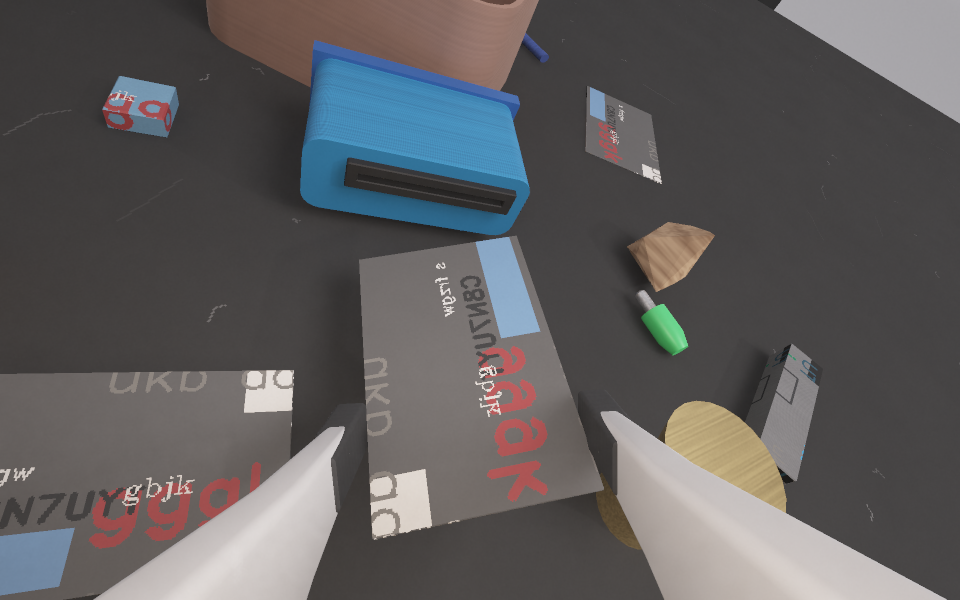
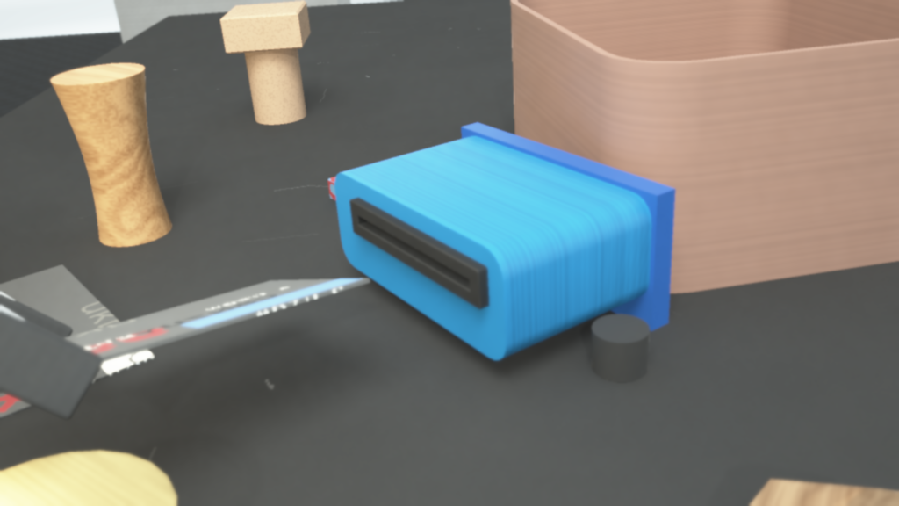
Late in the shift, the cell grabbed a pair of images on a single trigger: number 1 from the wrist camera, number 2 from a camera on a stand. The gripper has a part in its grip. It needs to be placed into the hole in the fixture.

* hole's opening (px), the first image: [433, 191]
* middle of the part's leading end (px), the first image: [439, 247]
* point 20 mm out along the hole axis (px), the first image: [436, 230]
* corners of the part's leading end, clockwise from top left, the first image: [363, 258], [512, 235], [512, 237], [363, 260]
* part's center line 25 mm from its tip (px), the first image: [450, 305]
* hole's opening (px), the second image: [408, 249]
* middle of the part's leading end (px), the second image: [316, 281]
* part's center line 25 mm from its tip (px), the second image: [224, 307]
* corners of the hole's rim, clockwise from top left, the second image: [356, 215], [468, 280], [469, 290], [357, 224]
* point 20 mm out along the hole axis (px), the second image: [343, 272]
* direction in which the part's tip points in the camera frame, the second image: [0.78, -0.23, 0.58]
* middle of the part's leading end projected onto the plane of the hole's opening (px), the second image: [408, 249]
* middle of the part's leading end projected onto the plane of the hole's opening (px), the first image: [434, 191]

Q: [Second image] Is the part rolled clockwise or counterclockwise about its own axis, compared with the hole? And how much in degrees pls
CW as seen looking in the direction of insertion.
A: 20 degrees counterclockwise

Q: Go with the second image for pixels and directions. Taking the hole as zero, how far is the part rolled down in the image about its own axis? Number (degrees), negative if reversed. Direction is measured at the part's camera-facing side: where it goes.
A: -20

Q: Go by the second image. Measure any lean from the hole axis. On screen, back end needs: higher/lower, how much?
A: Lower, 3°

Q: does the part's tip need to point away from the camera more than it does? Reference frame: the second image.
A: no

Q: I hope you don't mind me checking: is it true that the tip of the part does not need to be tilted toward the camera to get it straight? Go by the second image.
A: No

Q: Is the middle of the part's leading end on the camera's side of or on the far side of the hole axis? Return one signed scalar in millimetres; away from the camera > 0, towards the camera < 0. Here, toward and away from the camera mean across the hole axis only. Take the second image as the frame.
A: 0
